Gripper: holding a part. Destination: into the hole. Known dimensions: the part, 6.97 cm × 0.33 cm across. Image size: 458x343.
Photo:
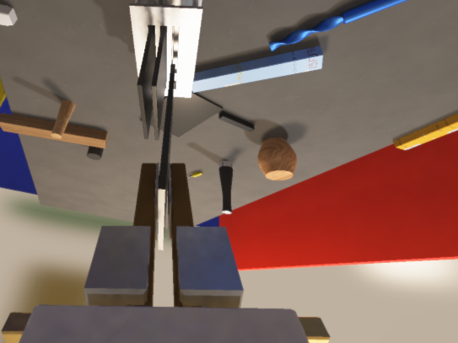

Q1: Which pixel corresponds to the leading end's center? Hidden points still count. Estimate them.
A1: [171, 102]
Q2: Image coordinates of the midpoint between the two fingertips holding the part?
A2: [163, 179]
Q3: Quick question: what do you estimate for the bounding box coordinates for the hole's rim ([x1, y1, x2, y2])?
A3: [170, 26, 179, 89]
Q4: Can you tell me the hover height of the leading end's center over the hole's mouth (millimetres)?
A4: 41.9 mm
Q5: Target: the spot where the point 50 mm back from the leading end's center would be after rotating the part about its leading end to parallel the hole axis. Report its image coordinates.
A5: [164, 160]
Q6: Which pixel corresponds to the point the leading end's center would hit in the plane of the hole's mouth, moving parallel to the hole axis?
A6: [175, 64]
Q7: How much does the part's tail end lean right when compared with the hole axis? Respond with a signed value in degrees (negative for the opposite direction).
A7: 1
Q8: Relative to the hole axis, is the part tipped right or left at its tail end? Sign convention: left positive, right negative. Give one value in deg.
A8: -1
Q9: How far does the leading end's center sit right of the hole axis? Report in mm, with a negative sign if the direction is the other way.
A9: 1.2
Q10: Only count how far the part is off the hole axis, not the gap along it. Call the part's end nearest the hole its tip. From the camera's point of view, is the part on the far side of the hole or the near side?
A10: The far side
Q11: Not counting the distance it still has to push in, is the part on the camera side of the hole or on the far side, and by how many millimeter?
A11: On the far side, 2.4 mm.
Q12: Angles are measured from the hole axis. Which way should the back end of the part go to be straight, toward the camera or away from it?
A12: Away from the camera, by 12°.
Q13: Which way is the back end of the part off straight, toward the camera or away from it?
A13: Toward the camera, by 12°.
